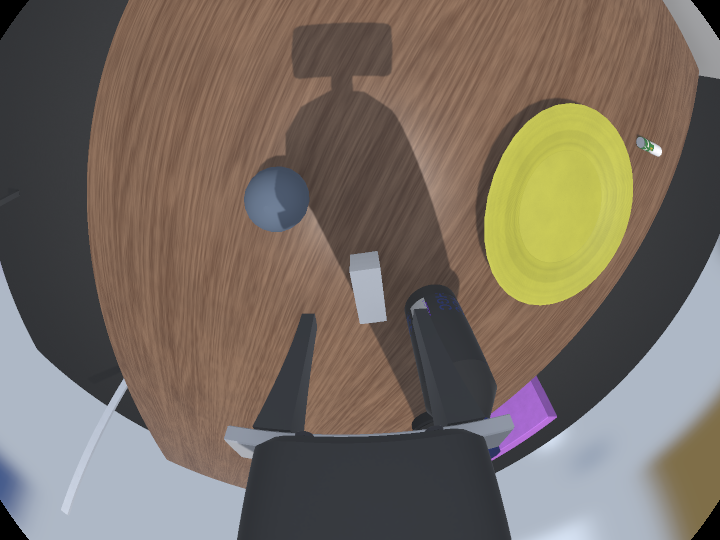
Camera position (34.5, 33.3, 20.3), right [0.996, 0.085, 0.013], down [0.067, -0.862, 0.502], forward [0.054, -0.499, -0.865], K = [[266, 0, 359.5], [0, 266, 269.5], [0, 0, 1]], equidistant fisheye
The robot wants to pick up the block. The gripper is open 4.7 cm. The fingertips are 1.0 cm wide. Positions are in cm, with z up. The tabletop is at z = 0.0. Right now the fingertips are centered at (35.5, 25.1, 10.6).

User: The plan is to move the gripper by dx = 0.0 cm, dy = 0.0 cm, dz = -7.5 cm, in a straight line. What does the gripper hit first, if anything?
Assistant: Nothing

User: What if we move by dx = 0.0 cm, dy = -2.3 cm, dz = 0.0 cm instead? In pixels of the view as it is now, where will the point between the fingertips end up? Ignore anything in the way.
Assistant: (360, 350)
